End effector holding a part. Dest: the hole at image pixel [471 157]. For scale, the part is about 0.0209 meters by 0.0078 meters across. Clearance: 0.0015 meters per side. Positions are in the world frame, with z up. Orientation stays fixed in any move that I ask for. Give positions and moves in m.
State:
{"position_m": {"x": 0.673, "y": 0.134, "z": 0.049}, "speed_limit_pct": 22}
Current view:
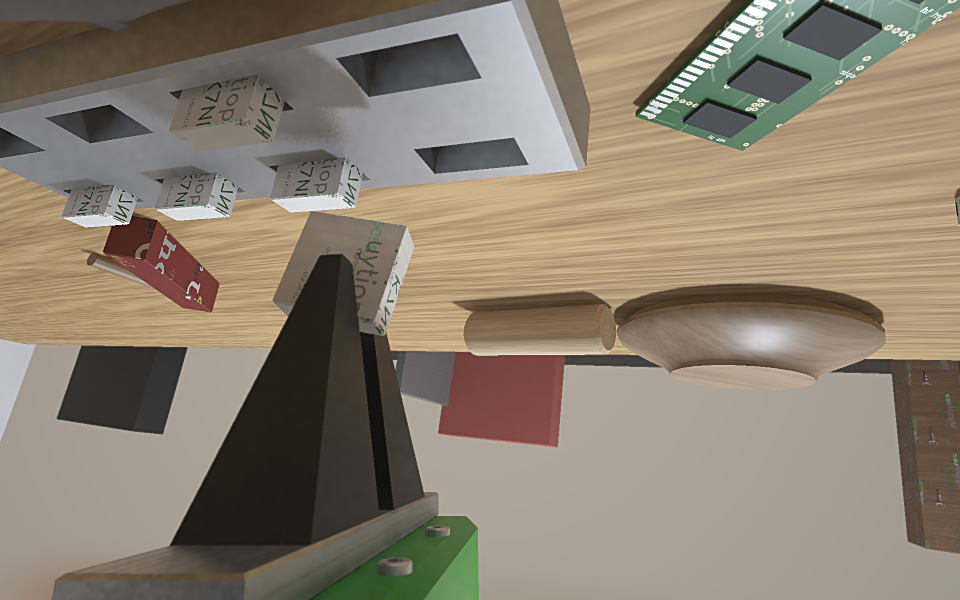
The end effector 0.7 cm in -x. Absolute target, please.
{"x": 0.666, "y": 0.134, "z": 0.049}
